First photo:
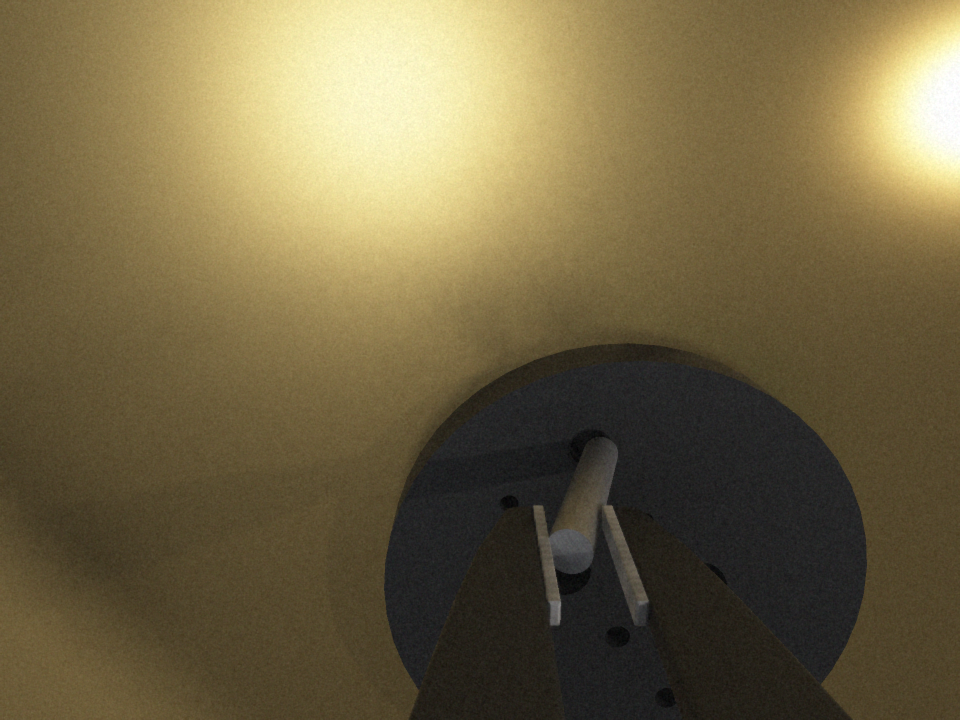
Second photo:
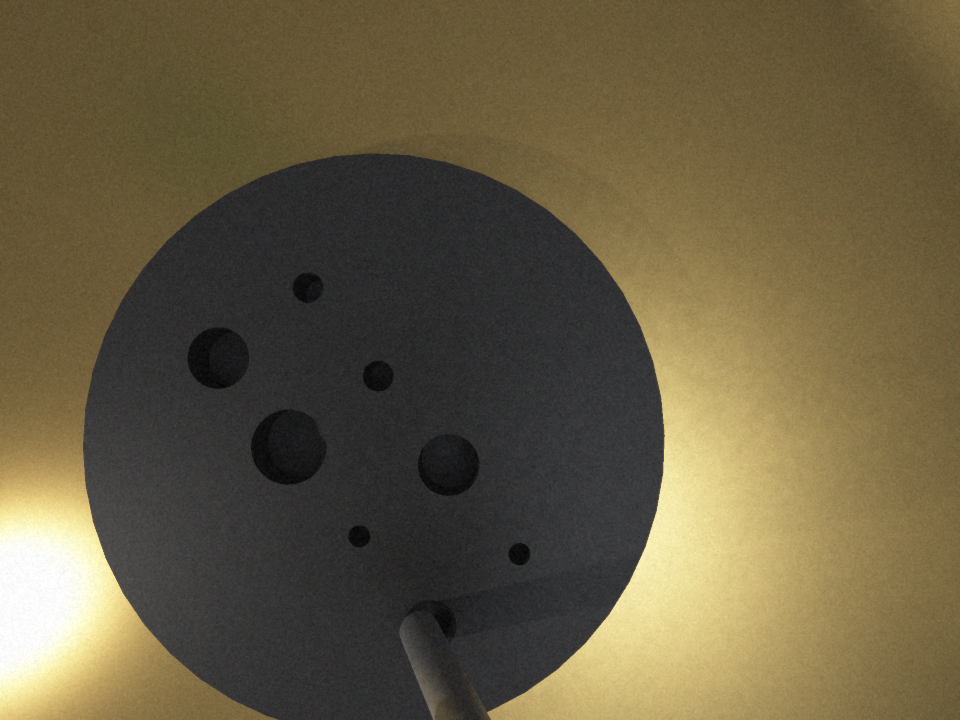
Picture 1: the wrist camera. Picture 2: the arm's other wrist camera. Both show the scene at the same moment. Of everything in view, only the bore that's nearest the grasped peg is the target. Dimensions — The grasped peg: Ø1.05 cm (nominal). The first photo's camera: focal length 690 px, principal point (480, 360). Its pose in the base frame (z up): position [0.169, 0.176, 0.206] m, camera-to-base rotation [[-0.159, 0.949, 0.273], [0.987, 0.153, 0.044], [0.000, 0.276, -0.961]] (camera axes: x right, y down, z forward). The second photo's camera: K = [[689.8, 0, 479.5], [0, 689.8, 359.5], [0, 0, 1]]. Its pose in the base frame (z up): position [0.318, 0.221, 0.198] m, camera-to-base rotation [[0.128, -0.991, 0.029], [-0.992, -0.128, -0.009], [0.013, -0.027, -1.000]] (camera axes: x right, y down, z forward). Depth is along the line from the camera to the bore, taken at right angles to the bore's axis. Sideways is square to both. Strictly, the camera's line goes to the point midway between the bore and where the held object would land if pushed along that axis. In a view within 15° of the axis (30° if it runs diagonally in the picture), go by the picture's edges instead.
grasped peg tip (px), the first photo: (600, 453)
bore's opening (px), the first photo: (590, 449)
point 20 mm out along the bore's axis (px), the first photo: (600, 478)
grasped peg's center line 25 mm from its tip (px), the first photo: (591, 482)
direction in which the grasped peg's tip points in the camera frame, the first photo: [0.27, -0.19, 0.94]
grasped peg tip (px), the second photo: (418, 630)
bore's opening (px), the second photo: (430, 626)
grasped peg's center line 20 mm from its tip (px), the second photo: (435, 664)
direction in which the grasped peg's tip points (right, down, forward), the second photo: [-0.28, -0.04, 0.96]
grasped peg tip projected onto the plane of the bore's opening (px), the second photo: (419, 626)
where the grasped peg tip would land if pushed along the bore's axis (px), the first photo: (599, 449)
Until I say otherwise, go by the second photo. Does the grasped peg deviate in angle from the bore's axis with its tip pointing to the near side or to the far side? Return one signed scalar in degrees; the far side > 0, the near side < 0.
-1
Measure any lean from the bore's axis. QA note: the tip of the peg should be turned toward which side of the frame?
Right
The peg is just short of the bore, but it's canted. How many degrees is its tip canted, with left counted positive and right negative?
+16°
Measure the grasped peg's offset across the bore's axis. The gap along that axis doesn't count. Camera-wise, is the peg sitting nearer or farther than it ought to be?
farther
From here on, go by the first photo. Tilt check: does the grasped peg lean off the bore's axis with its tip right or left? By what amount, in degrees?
right, 13 deg
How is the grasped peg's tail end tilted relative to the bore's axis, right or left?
left
